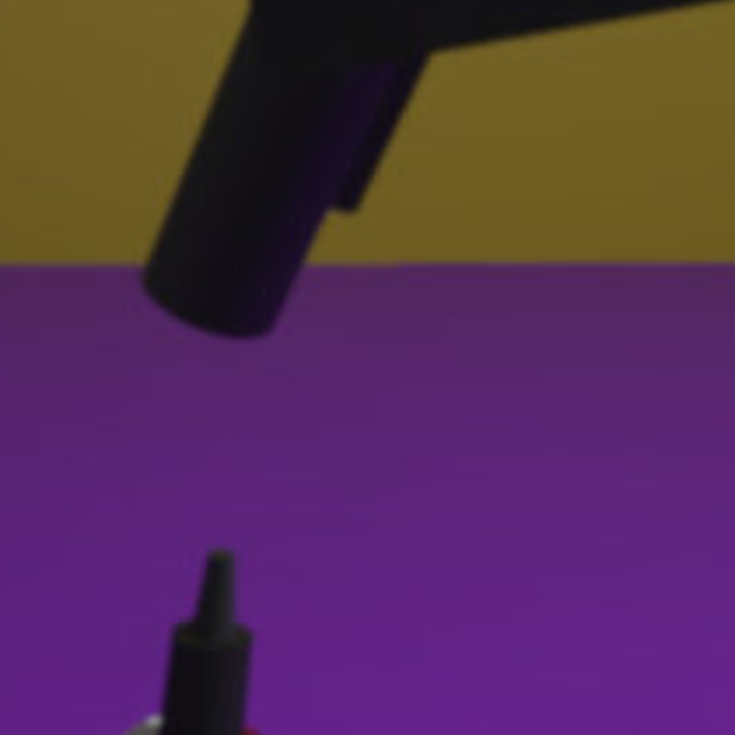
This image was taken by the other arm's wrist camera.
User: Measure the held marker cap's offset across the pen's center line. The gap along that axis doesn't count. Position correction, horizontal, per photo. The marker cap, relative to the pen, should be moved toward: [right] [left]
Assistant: Right

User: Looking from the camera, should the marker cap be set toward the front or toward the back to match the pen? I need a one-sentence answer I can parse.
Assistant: It should be set toward the back.

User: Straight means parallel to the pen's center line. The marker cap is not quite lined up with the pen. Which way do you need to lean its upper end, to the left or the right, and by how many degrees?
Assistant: To the left, 17°

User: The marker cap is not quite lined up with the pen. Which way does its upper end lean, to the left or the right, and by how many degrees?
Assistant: To the right, 17°

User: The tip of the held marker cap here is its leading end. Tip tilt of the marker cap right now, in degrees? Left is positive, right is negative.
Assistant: +17°

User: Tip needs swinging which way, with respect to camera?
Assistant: Toward the camera.

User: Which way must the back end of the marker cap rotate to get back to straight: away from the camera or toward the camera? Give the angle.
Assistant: Away from the camera, 9°

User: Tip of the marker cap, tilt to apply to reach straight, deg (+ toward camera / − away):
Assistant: 9°
